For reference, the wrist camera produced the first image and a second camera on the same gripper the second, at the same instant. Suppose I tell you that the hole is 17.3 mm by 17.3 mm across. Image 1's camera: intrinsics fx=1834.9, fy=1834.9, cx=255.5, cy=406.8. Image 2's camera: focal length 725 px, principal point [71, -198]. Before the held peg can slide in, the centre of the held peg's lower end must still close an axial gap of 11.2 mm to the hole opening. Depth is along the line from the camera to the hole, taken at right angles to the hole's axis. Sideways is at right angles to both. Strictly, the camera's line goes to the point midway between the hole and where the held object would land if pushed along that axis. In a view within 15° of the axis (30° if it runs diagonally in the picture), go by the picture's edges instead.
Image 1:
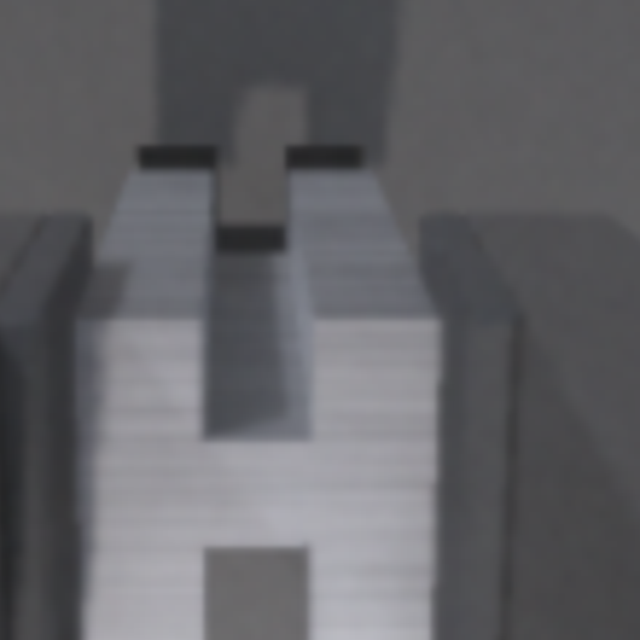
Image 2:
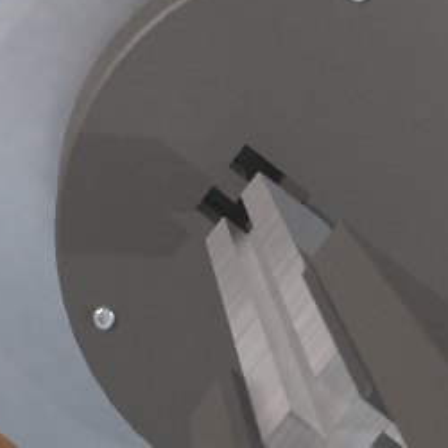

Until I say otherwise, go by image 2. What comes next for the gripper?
It's lined up and straight, so slide it straight in.
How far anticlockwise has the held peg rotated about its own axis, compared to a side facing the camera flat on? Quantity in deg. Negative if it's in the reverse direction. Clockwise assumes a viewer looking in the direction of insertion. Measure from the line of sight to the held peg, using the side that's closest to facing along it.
29
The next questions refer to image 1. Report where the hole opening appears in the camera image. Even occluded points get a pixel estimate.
[251, 257]
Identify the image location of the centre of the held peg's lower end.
[251, 289]
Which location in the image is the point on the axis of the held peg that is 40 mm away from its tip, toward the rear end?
[256, 460]
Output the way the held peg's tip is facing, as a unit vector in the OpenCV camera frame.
[-0.01, -0.28, 0.96]
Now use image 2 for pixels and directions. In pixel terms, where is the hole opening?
[253, 201]
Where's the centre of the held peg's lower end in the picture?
[266, 232]
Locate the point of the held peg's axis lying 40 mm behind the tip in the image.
[340, 401]
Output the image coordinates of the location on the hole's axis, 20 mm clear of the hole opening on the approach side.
[279, 260]
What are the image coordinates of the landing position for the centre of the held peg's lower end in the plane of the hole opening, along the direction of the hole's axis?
[253, 201]
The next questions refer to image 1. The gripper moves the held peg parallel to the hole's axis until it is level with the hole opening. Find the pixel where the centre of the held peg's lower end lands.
[251, 258]
